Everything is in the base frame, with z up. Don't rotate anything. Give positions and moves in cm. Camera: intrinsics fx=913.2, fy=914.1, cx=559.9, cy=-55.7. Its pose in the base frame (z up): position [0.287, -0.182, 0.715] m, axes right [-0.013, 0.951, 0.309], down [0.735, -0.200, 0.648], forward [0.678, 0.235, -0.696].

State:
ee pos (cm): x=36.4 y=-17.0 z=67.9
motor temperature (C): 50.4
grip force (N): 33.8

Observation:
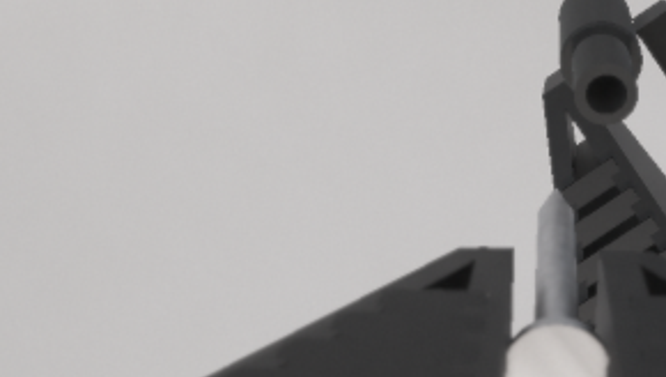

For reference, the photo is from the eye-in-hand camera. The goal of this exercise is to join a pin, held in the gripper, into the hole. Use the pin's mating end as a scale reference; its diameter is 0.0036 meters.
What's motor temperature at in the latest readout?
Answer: 50.4 C

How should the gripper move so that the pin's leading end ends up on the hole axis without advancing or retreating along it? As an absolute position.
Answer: x=35.7 y=-16.3 z=67.7
